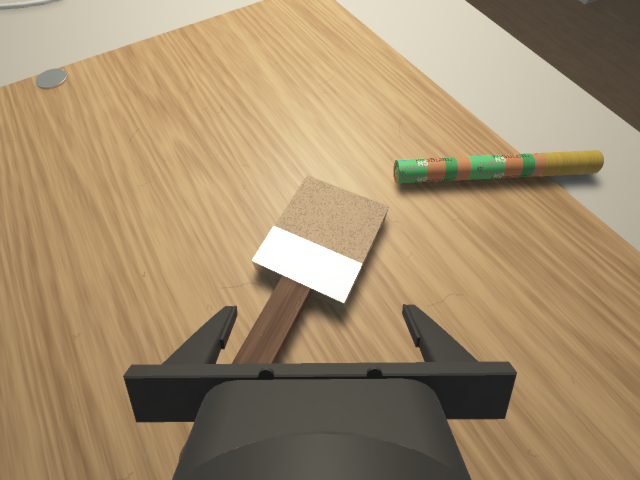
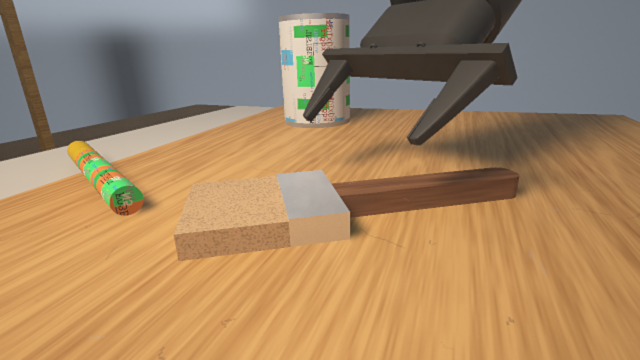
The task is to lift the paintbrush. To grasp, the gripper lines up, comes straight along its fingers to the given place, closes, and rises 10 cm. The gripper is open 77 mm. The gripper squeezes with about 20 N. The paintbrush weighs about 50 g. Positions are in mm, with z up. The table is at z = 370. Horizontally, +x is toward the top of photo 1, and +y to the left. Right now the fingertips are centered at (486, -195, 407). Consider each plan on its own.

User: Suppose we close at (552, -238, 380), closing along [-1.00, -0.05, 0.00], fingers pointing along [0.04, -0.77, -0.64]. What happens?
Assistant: It slips out of the fingers as they lift.

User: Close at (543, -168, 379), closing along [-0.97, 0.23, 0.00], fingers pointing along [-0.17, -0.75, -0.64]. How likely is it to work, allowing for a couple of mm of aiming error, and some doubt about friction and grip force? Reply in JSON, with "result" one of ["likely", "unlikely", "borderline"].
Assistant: {"result": "unlikely"}
